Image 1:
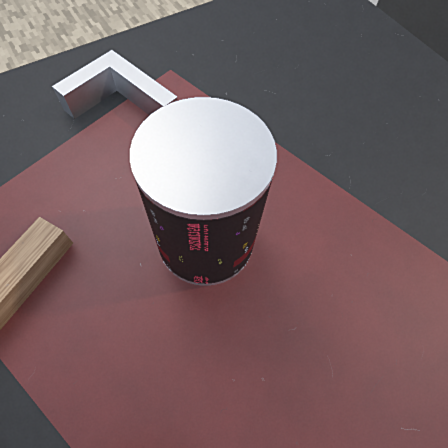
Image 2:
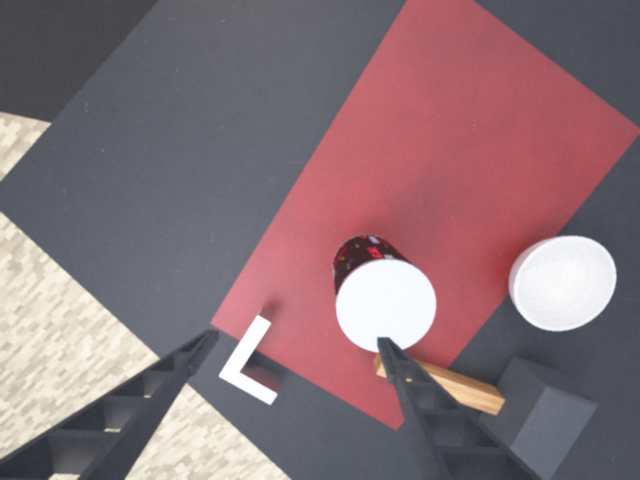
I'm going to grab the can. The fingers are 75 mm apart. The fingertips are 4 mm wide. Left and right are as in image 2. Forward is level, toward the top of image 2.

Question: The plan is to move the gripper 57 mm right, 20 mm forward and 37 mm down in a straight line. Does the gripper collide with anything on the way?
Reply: No
